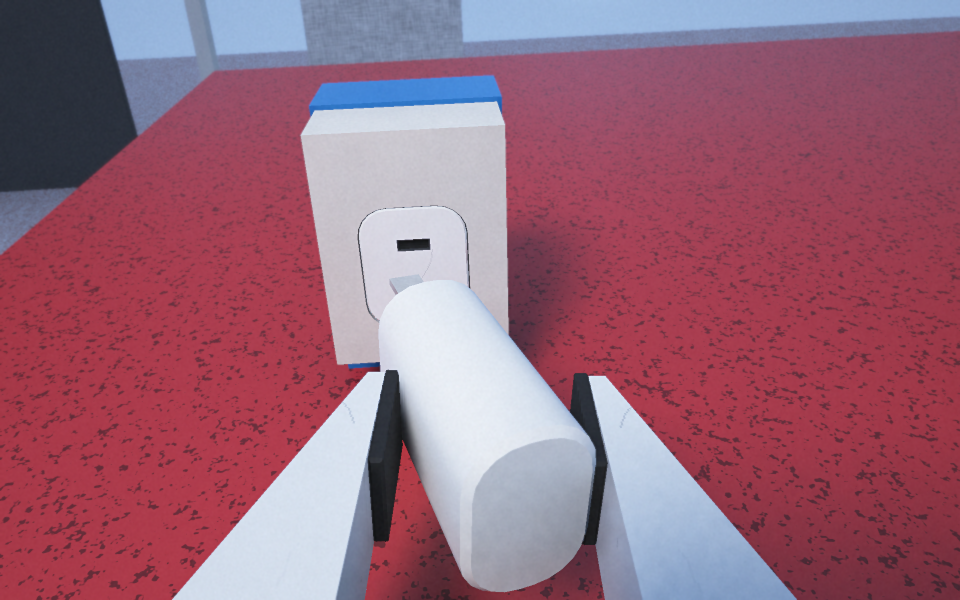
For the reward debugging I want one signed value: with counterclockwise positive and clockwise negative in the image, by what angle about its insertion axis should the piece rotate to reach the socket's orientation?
3°
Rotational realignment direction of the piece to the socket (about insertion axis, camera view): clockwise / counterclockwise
counterclockwise
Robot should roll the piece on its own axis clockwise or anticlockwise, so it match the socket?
anticlockwise
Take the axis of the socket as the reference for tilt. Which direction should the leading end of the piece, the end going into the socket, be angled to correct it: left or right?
right
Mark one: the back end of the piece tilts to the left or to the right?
right
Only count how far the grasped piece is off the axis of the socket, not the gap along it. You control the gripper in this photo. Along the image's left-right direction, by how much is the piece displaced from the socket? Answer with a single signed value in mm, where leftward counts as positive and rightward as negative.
+2.1 mm
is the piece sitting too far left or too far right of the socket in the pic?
too far left
